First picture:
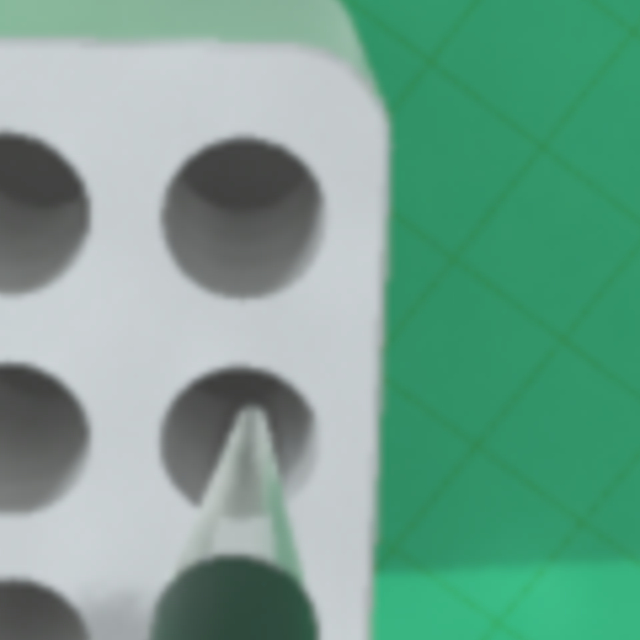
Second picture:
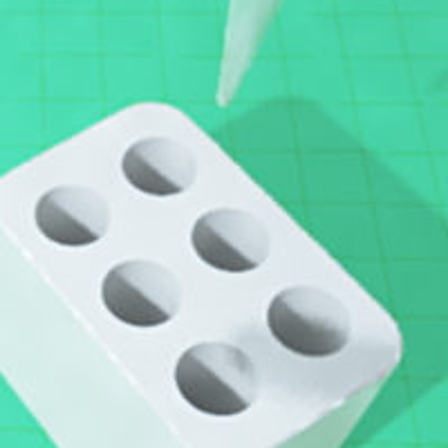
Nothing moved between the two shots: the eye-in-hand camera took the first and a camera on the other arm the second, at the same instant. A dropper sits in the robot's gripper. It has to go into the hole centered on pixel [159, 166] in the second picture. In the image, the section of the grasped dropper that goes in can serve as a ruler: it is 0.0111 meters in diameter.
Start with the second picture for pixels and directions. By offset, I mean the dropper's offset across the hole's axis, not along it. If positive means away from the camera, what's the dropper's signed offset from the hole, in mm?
-6.4 mm

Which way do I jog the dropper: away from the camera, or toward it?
away

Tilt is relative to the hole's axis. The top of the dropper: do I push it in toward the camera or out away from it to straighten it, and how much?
Out away from the camera, 3 degrees

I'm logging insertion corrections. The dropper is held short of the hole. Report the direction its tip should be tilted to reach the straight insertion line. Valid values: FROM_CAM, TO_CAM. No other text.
TO_CAM

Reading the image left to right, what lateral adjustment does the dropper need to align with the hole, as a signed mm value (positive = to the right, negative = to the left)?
-9.2 mm
